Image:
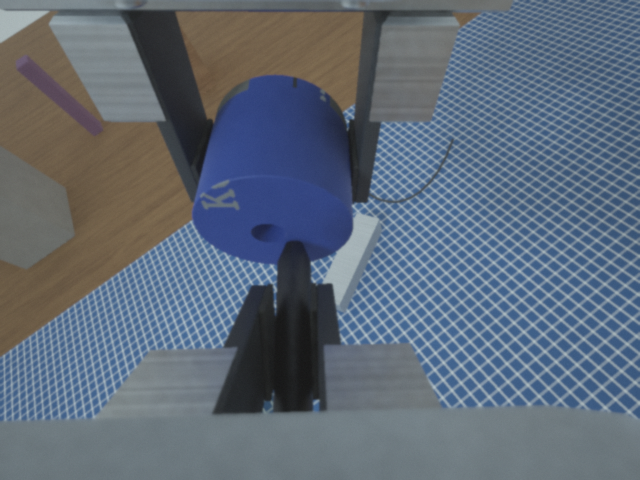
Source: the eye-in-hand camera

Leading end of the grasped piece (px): x=294, y=243
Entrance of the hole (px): x=268, y=233
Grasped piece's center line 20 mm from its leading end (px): x=293, y=315
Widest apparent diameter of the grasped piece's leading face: 17 px
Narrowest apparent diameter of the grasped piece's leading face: 7 px
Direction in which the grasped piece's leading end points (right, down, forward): [-0.03, -0.91, 0.41]
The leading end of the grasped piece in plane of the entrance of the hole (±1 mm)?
Yes
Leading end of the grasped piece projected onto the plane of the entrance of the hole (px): x=294, y=242
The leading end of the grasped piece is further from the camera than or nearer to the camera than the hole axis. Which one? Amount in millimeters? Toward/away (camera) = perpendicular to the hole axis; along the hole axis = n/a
Further, 3.8 mm
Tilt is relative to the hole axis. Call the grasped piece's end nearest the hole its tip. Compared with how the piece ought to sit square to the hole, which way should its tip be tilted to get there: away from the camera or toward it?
Away from the camera
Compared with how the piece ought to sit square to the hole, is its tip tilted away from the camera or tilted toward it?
Toward it
